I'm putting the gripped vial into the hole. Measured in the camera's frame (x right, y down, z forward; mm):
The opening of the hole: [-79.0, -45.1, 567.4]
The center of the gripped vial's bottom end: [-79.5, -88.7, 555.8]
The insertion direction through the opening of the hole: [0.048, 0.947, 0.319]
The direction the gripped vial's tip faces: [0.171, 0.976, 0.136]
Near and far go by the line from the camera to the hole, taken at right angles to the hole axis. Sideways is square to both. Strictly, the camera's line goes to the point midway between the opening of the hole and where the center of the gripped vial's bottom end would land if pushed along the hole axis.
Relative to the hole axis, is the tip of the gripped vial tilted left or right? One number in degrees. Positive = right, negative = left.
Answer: 5
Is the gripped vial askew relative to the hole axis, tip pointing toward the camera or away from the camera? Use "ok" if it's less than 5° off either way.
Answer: Toward
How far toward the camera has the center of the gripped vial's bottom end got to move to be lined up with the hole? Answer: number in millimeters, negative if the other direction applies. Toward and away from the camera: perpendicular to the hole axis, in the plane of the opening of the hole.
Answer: 2.7
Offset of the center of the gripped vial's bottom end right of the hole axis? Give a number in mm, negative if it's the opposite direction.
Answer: 2.1
